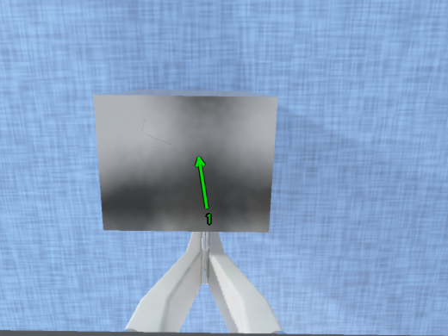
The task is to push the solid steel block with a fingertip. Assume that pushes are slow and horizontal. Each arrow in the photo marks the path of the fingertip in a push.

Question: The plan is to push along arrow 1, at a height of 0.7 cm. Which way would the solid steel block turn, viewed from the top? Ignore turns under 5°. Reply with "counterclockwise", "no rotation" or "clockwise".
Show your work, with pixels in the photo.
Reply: The push goes from [206, 207] to [199, 158].
In the photo, it goes mostly up.
The center of mass is at [191, 146]. Projected to the push's height, it's at [193, 136].
The push's line passes through the center of mass.
Pushing up, through the center of mass, slides it with almost no turn.
Answer: no rotation
